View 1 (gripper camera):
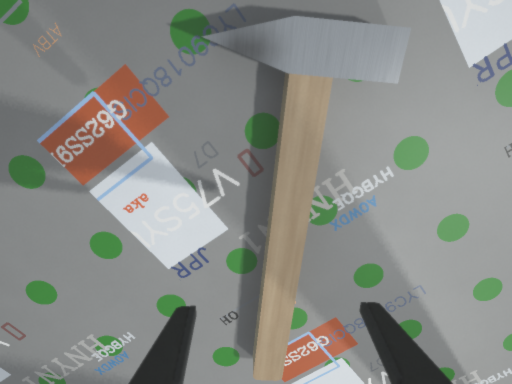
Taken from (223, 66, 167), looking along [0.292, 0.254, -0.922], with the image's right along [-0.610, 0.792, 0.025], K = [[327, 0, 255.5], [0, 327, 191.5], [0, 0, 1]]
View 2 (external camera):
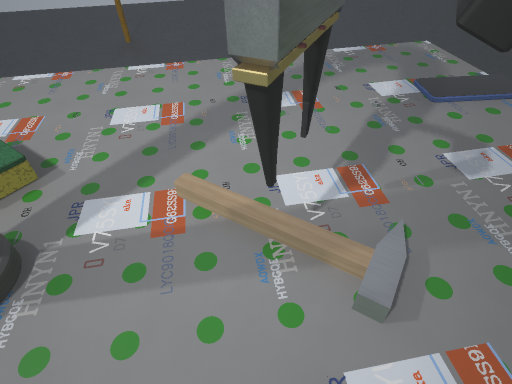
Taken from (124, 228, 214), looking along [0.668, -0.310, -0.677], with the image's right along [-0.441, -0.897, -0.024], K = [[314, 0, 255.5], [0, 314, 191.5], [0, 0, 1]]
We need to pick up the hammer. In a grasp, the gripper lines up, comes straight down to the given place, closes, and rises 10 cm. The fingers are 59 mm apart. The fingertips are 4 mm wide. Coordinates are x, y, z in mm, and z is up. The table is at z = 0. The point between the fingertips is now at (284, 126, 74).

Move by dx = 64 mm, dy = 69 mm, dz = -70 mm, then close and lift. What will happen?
It swings in the fingers, since they grip too far from its center of mass.
